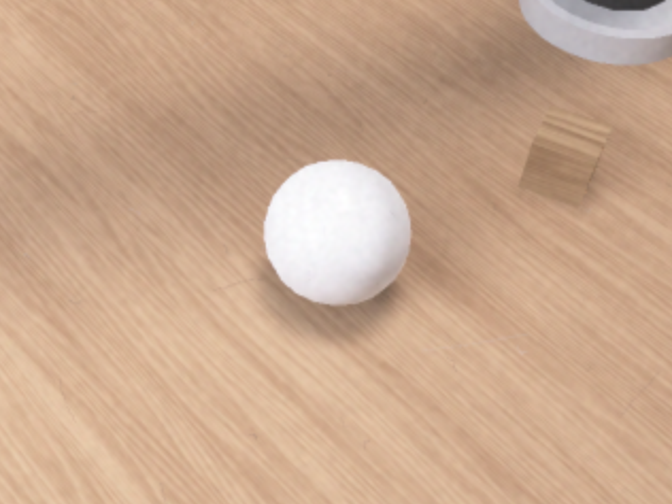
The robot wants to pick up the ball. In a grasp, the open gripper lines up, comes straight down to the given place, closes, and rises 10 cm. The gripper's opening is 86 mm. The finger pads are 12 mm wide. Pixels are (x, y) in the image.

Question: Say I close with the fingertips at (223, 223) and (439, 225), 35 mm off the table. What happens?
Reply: It's held firmly, and lifts cleanly.
